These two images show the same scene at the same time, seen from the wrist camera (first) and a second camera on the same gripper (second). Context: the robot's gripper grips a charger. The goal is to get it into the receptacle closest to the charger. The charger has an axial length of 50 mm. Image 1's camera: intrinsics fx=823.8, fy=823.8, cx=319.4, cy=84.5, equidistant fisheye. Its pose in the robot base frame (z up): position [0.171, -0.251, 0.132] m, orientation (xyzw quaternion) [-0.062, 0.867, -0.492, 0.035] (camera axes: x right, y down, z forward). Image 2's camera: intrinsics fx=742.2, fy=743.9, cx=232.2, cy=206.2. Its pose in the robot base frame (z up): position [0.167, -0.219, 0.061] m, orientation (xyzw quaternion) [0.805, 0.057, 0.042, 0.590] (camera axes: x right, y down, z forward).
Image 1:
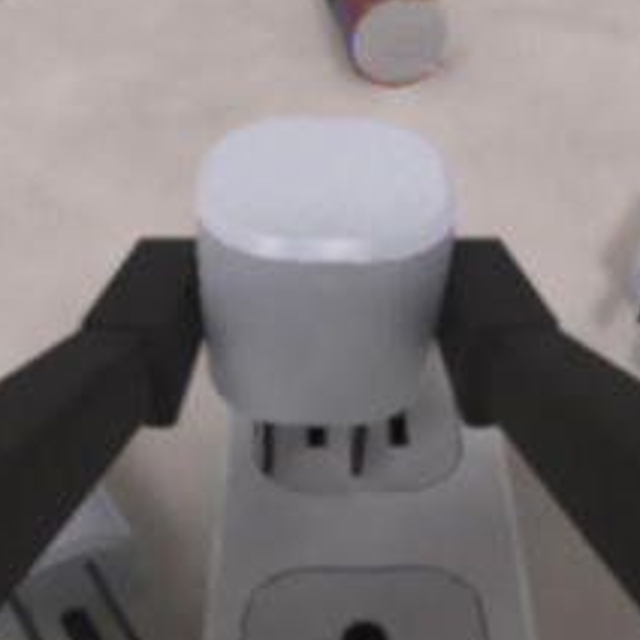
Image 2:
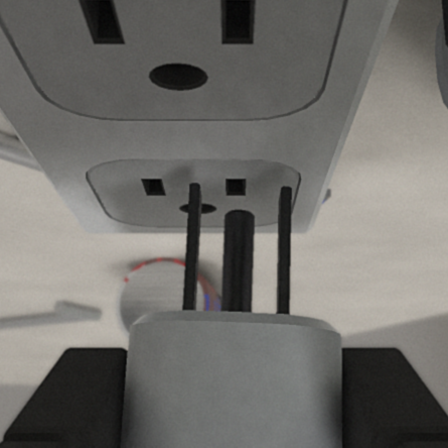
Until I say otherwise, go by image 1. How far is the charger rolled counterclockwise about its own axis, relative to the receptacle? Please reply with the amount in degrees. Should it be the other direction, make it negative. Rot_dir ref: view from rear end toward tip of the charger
0
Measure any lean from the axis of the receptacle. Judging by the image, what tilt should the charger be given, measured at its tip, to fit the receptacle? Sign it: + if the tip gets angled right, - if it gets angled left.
2°
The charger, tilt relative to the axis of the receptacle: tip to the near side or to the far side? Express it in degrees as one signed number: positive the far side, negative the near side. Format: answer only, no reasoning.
0
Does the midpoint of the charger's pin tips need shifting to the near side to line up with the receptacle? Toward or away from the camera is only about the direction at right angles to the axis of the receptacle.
no
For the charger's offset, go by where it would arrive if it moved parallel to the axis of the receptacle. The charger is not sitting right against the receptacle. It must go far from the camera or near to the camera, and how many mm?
Far from the camera, by 8.7 mm.
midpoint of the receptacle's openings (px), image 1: [356, 402]
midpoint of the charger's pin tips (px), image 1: [312, 432]
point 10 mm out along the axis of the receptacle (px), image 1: [358, 363]
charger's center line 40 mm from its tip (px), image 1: [323, 238]
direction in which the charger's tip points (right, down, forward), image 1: [-0.04, 0.86, 0.51]
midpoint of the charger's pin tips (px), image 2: [240, 201]
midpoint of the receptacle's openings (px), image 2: [196, 197]
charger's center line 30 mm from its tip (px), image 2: [232, 409]
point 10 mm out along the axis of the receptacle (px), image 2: [195, 258]
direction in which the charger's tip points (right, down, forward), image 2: [0.04, -0.95, 0.30]
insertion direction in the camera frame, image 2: [0.00, -0.95, 0.30]
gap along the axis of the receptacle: 3.4 mm
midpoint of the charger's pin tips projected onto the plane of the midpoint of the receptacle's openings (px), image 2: [240, 180]
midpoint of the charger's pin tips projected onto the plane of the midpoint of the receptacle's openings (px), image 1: [312, 445]
